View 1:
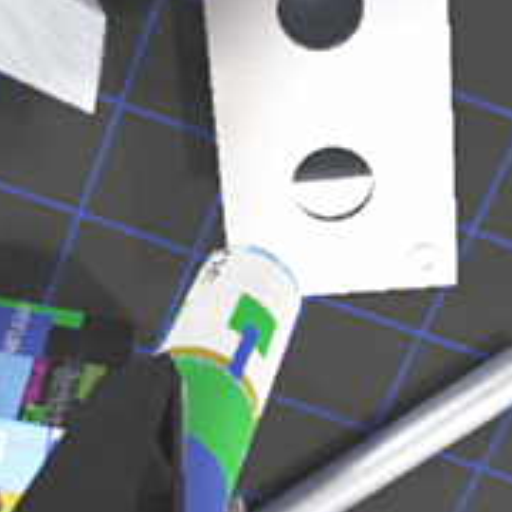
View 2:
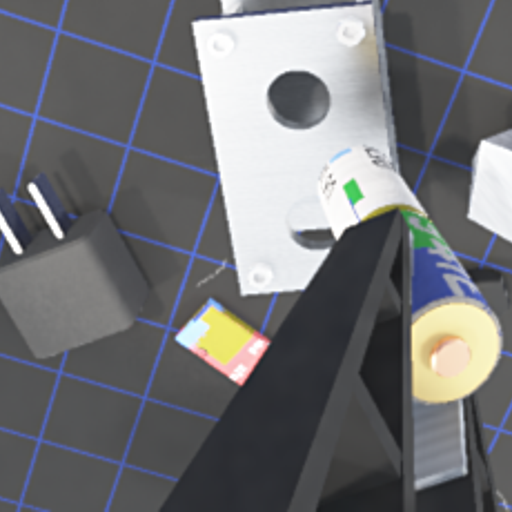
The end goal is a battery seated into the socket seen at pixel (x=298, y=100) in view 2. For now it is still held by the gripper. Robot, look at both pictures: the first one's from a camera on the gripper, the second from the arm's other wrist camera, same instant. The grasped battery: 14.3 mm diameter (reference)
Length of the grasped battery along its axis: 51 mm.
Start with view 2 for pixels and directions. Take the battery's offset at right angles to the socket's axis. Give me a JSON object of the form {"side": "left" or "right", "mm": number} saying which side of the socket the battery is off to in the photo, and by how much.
{"side": "right", "mm": 15.3}

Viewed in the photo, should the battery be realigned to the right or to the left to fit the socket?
Left

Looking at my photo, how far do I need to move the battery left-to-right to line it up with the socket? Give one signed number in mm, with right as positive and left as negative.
-15.3 mm

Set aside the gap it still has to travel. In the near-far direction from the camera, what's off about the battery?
It's too near the camera.

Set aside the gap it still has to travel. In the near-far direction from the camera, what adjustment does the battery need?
Move it farther from the camera.

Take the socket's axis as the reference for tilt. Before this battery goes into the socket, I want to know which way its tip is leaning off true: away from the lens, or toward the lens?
Away from the lens

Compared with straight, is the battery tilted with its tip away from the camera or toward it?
It's tilted with its tip away from the camera.

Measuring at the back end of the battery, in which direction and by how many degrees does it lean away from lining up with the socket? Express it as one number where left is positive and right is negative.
-15°

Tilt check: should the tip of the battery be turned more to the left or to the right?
right
